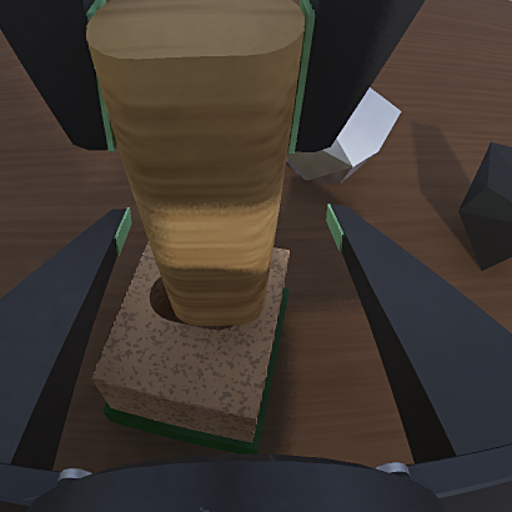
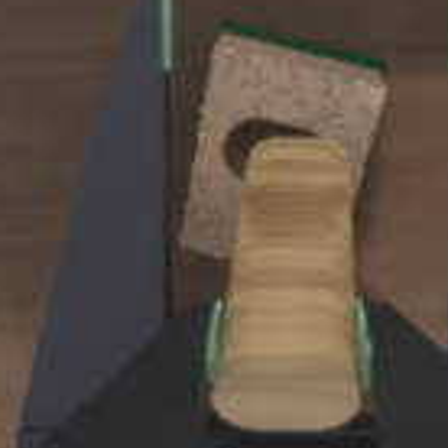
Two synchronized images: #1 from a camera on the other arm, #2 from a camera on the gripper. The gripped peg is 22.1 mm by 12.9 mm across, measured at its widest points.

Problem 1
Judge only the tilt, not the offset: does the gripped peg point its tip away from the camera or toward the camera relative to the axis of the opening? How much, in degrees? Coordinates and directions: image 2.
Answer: 11° toward
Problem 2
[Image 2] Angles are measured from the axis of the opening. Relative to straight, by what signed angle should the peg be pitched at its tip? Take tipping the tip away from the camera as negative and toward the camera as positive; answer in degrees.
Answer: -11°
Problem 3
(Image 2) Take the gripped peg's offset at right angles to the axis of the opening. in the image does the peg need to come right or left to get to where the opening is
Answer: left
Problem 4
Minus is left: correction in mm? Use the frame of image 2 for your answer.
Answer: -4.8 mm
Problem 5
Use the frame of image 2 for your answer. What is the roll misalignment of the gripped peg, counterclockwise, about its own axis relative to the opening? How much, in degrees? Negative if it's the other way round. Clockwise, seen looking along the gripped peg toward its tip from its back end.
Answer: 14
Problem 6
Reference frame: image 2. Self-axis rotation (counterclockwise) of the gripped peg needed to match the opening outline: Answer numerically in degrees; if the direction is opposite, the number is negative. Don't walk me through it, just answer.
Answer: -14
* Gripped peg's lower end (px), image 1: (218, 299)
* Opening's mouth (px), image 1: (198, 298)
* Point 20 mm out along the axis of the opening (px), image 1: (193, 247)
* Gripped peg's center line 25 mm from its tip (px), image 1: (213, 252)
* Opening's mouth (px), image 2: (277, 156)
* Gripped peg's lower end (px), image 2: (298, 164)
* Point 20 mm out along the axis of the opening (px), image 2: (273, 183)
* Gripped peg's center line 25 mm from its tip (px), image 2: (295, 222)
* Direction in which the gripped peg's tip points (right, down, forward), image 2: [0.02, -0.60, 0.80]
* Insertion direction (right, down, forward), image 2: [0.01, -0.43, 0.90]
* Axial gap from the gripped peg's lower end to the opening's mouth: 1.6 mm
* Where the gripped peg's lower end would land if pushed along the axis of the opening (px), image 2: (298, 162)
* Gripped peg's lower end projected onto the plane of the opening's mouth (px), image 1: (218, 303)
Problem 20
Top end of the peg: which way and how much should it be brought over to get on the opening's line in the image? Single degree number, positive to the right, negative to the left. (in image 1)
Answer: 2°
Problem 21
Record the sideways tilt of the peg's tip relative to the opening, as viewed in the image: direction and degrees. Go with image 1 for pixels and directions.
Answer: Right, 2°
